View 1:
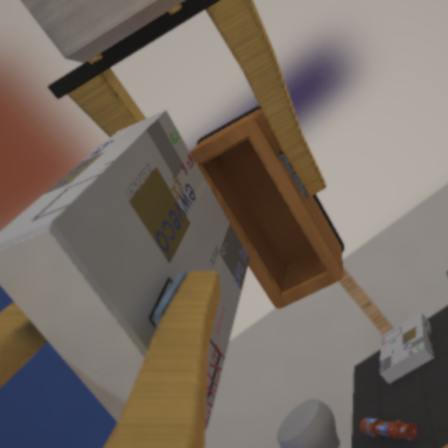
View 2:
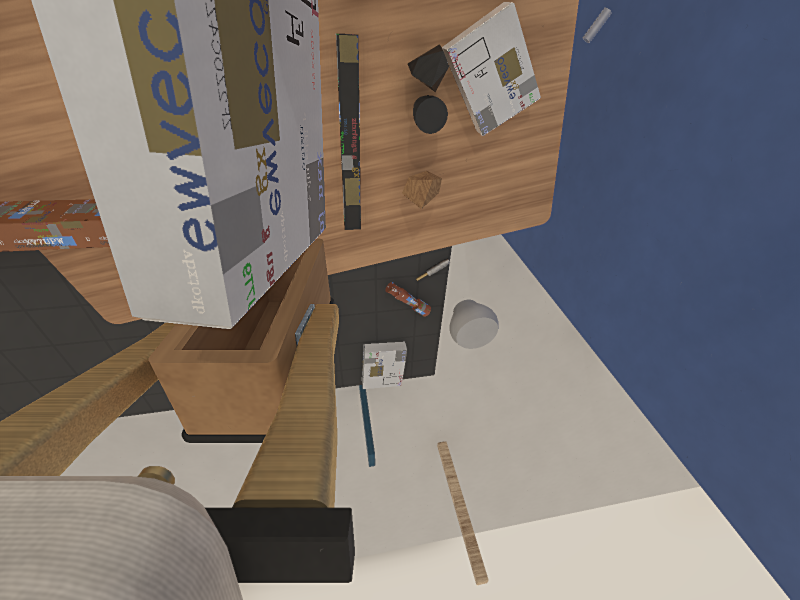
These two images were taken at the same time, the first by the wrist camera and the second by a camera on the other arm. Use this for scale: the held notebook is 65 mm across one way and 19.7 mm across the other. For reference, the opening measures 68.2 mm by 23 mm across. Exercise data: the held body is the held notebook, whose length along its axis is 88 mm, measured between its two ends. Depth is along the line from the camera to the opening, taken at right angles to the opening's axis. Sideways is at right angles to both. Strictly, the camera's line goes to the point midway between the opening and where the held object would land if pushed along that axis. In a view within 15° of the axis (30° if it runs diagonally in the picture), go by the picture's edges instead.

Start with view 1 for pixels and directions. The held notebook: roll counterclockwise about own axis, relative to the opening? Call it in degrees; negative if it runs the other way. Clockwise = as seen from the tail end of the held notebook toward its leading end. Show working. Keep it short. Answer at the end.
Across its leading end, its midline runs from (143, 120) to (228, 263)
Matched to the opening, that would run from (136, 124) to (234, 261)
So it's rolled about 6° clockwise
Answer: -6
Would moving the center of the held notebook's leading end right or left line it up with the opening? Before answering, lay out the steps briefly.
Leading end at (188, 197), opening at (266, 220)
Gap along the axis ≈ 24.2 mm
Pushed straight in, it lands at (203, 180)
Its miss has a component of 74.5 px left
Scale that way ≈ 2.37 px/mm
Offset = 74.5 / 2.37 = 31.4 mm
Answer: Right
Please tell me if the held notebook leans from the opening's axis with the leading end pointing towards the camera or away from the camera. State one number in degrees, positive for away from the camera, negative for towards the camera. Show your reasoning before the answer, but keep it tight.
Leading end at (188, 197)
50 mm back along its center line: (149, 267)
If it were straight, that would be at (146, 248)
The difference has a component of 16.5 px away from the camera
At about 3.02 px/mm, that's 16.5 / 3.02 = 5.5 mm
Its tail end leans asin(5.5 / 50) = 6° that way, so its leading end points towards the camera
Answer: -6
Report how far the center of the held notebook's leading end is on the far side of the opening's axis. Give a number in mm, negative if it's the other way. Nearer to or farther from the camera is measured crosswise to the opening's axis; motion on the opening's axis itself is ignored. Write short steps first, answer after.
View 1: leading end at (188, 197), opening at (266, 220)
View 2: leading end at (257, 264), opening at (256, 285)
Let g be the gap along the axis, d the offset away from view 1's camera, and s the offset to the right in view 1
s ≈ -31.5 mm
In view 1 it looks 0.7 mm out along the axis: 0.35 g + 0.92 d + 0.18 s = 0.7
In view 2 it looks 5.5 mm out along the axis: 0.87 g + 0.06 d + 0.49 s = 5.5
Solving: g = 24.2 mm, d = -2.3 mm
Answer: -2.3
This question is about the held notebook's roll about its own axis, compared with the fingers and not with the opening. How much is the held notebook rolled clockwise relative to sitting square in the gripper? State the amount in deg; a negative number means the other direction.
-22
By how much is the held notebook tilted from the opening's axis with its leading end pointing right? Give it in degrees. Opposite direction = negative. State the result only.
-4
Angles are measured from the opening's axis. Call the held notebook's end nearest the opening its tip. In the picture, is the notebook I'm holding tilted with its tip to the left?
Yes
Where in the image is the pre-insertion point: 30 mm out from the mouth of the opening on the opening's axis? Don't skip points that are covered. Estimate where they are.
(257, 247)
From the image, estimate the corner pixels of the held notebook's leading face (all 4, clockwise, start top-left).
(122, 130), (165, 111), (247, 256), (208, 270)
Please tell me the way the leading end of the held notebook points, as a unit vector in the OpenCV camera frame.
[0.01, -0.48, 0.88]
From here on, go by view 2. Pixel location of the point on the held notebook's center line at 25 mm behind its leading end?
(244, 166)
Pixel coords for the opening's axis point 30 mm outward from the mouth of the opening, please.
(236, 206)
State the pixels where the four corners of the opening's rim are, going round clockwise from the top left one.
(255, 244), (306, 244), (258, 347), (179, 347)
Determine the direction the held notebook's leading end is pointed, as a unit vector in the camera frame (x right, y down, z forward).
[-0.06, 0.88, 0.46]
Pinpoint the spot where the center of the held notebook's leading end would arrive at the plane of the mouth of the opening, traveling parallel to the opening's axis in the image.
(274, 334)
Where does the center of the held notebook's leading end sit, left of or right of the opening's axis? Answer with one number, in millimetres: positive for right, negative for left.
1.7
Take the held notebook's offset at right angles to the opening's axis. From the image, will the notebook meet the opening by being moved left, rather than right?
Yes
